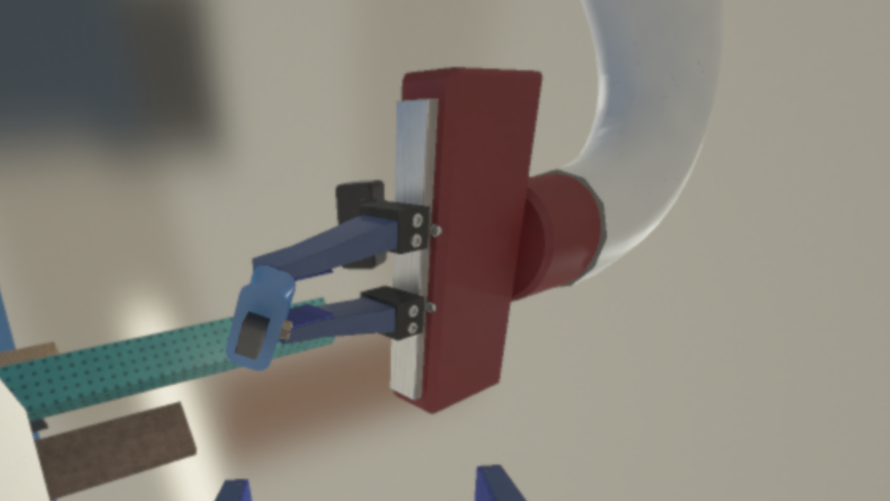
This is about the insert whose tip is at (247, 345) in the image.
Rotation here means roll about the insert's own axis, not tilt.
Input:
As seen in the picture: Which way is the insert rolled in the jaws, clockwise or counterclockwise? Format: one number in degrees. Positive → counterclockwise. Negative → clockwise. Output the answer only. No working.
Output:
-21
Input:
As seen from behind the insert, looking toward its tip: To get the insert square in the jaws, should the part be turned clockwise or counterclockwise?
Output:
clockwise
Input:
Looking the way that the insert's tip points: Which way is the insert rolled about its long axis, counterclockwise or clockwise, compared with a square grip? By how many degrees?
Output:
21 deg counterclockwise
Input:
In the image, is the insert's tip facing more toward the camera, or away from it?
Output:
toward
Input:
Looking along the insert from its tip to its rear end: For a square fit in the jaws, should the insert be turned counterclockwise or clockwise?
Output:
counterclockwise
